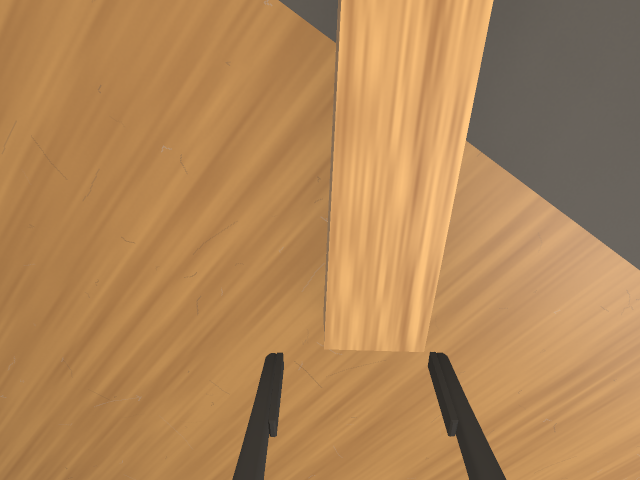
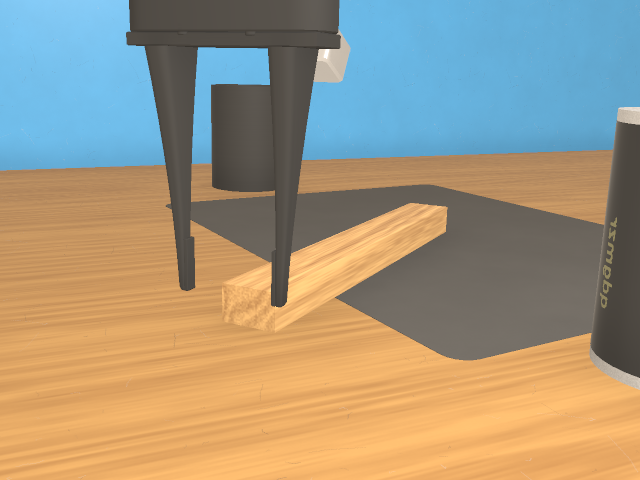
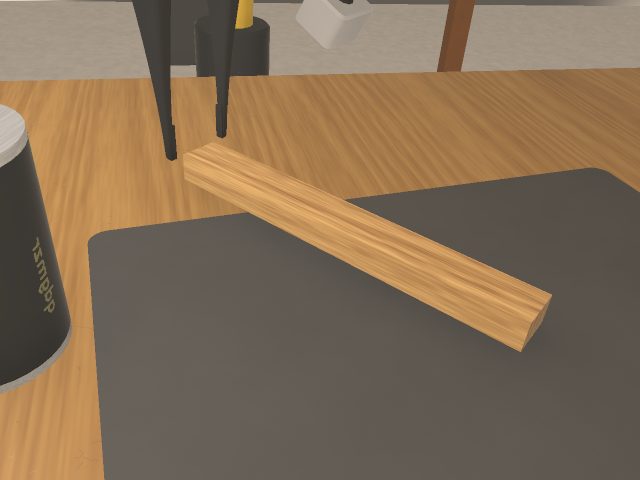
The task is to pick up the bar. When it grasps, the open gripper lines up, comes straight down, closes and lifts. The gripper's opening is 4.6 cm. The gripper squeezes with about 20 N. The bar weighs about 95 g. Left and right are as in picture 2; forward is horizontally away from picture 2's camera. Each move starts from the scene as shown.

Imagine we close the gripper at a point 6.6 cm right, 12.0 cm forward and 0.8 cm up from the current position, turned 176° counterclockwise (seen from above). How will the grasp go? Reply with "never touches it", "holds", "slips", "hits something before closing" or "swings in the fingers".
never touches it

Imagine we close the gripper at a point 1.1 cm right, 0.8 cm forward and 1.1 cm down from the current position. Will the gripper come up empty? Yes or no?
No

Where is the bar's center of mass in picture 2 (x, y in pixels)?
(360, 251)

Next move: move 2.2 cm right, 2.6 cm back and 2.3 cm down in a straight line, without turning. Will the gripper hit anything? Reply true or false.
true

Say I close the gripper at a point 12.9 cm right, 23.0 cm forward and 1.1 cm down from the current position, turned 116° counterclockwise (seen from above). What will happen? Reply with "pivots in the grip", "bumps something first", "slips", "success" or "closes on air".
bumps something first

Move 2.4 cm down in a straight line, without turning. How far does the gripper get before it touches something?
About 1.7 cm

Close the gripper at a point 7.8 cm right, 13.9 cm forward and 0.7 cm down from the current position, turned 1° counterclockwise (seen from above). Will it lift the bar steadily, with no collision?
Yes

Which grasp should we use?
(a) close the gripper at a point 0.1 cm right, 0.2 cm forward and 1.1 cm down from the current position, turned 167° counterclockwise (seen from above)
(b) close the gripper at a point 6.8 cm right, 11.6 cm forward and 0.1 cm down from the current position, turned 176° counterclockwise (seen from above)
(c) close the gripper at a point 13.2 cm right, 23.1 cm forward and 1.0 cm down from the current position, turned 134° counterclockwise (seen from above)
(b)

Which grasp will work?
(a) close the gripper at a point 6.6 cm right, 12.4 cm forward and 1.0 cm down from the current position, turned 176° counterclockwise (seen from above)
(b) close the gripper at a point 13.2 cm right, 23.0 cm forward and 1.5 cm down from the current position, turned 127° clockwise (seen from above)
(a)
